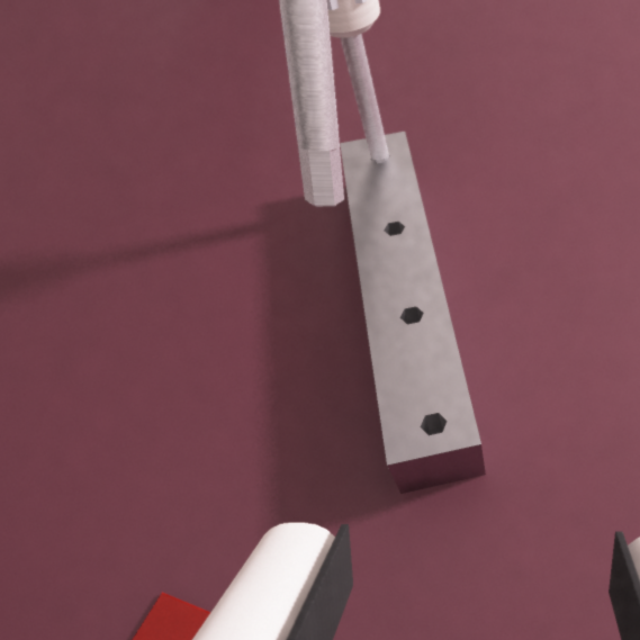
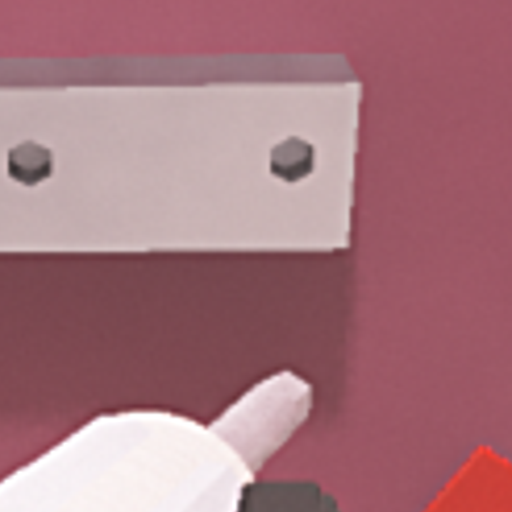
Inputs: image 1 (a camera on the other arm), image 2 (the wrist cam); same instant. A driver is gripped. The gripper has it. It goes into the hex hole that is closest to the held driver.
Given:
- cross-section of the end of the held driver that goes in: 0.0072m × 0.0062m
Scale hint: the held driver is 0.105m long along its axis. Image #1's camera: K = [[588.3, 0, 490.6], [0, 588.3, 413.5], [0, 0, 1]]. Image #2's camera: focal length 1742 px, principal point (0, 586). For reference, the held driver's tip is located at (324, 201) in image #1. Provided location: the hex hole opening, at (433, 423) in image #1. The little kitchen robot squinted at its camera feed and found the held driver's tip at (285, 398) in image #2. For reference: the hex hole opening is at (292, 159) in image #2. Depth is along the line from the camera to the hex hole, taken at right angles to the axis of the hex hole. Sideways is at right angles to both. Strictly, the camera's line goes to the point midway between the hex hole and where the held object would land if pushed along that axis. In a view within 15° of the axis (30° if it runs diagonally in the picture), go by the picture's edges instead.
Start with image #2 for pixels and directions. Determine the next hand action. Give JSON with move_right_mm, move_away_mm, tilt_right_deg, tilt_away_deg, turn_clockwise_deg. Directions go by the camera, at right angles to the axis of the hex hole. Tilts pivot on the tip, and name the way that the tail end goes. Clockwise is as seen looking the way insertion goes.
{"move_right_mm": 11.3, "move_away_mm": -5.5, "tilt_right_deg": 14, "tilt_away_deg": 17, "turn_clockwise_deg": 0}
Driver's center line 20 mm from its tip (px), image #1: (312, 82)
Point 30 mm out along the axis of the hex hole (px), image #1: (417, 363)
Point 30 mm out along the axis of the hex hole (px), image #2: (315, 218)
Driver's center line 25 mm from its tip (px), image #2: (239, 442)
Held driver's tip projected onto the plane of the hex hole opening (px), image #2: (236, 215)
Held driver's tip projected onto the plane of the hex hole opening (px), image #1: (398, 406)
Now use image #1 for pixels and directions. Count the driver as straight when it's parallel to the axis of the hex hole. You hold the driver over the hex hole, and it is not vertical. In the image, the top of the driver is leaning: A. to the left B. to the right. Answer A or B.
B
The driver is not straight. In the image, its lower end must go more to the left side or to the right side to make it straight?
right
